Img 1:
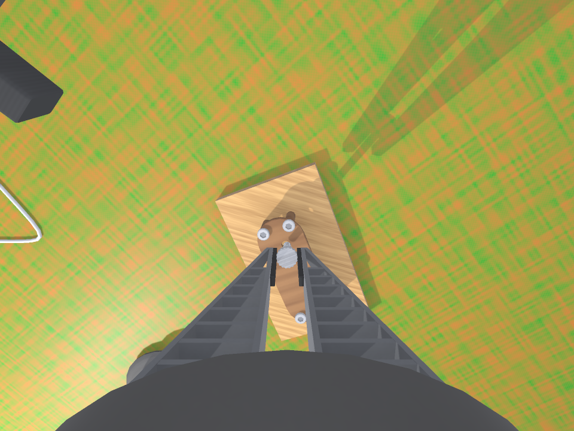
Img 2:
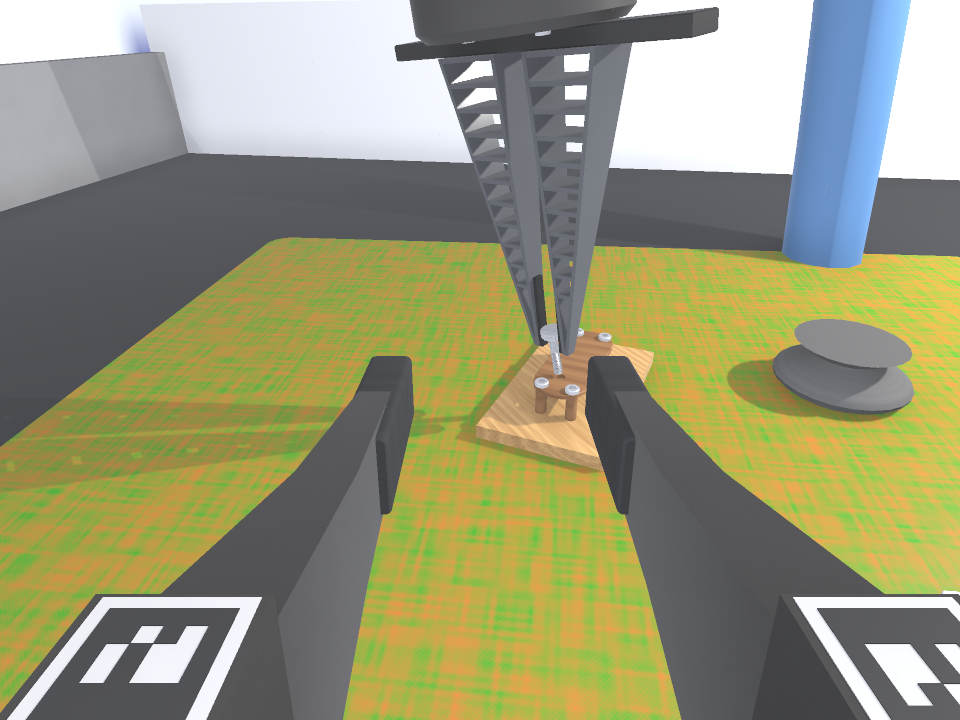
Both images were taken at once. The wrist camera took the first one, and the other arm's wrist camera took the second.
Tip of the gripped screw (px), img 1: [287, 245]
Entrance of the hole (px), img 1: [285, 244]
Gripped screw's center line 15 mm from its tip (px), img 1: [287, 253]
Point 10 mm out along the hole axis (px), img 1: [284, 253]
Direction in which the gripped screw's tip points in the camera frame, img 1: [0.00, -0.16, 0.99]
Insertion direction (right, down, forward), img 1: [0.08, -0.34, 0.94]
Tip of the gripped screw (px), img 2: [558, 372]
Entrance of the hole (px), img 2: [560, 376]
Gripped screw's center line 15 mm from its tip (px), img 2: [553, 344]
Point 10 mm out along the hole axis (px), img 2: [561, 357]
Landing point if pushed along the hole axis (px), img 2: [558, 376]
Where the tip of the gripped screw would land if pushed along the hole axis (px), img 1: [287, 243]

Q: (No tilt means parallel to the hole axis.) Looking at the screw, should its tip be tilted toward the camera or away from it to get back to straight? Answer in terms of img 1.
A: toward

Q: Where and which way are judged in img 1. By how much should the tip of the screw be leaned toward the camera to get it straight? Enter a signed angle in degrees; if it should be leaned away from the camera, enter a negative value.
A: 11°

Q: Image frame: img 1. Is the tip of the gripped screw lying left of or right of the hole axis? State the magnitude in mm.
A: 0.8 mm right

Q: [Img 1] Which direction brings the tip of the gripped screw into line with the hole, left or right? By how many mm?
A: 0.8 mm left

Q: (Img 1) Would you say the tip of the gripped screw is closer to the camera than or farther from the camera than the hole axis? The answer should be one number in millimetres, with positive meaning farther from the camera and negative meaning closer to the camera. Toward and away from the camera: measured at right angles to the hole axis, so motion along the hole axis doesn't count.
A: -0.8

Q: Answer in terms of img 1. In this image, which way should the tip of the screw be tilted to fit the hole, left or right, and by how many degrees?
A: Right, 2 degrees

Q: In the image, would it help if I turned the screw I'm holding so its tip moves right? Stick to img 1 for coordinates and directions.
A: Yes
